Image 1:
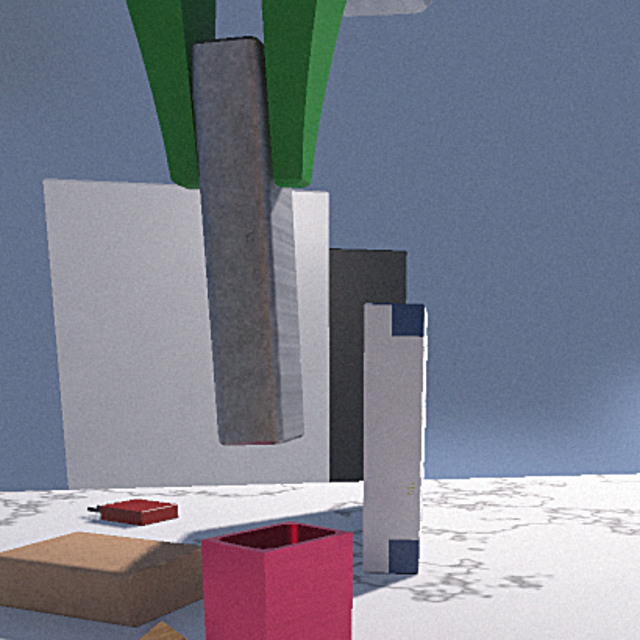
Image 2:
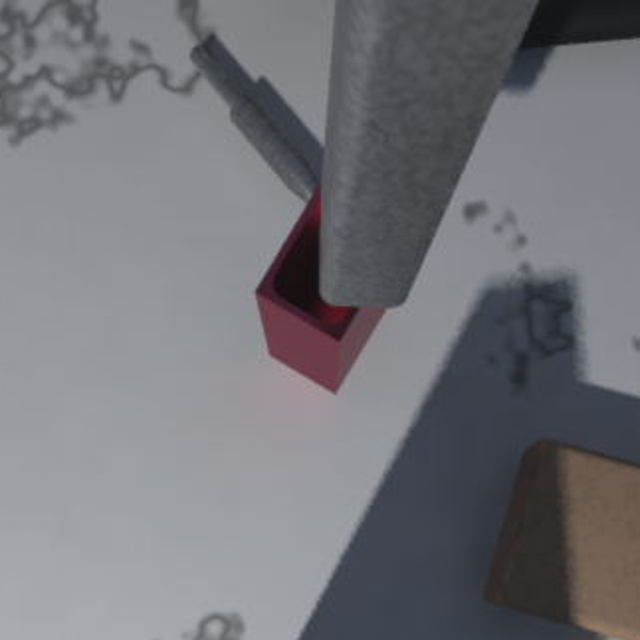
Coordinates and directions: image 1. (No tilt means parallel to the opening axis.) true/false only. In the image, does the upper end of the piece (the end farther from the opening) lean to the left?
true
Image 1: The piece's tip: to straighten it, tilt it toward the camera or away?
Away, by 2.4°.
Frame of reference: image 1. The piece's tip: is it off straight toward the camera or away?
Toward, by 2.4°.
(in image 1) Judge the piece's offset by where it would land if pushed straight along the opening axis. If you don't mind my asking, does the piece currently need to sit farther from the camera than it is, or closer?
closer
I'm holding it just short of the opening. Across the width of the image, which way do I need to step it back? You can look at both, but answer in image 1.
To the right.
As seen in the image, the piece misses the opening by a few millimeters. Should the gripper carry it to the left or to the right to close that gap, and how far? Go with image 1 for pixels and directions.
To the right, 2.8 mm
